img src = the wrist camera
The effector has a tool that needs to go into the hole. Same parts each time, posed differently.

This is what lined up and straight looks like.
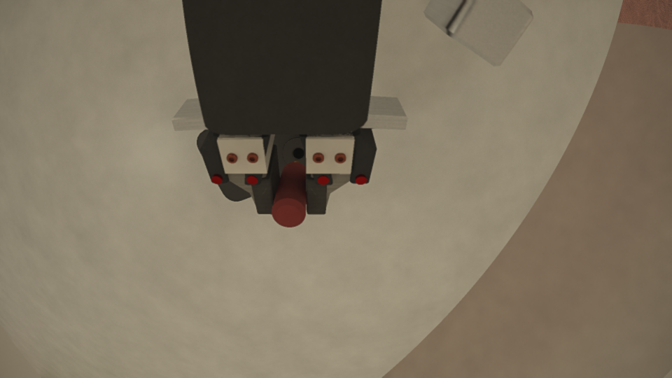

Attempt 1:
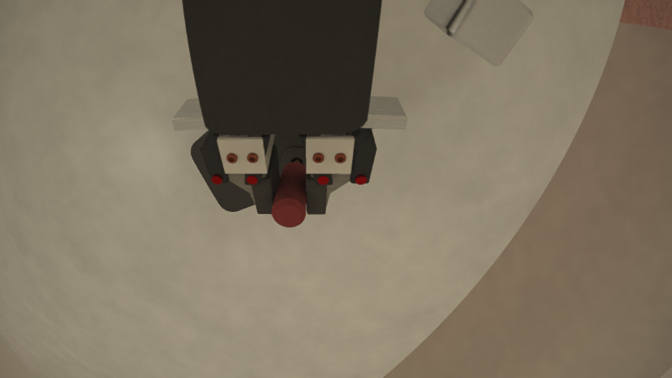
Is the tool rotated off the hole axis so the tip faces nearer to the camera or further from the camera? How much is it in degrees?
0°
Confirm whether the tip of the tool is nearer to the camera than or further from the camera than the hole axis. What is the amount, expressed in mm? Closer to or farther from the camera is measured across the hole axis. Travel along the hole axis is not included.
3 mm nearer
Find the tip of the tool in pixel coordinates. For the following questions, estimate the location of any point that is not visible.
(297, 160)
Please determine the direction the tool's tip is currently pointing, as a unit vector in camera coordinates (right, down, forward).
[-0.06, -0.45, 0.89]

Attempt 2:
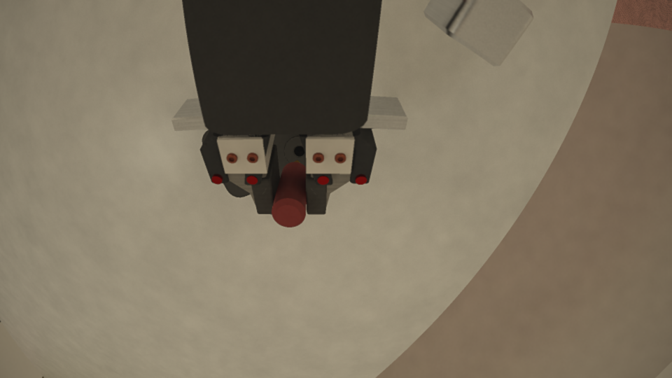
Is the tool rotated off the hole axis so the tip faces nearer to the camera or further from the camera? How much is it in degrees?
0°
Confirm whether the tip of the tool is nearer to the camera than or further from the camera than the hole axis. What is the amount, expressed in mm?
2 mm nearer
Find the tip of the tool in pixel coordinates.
(297, 160)
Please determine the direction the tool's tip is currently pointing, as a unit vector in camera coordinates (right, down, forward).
[-0.06, -0.45, 0.89]
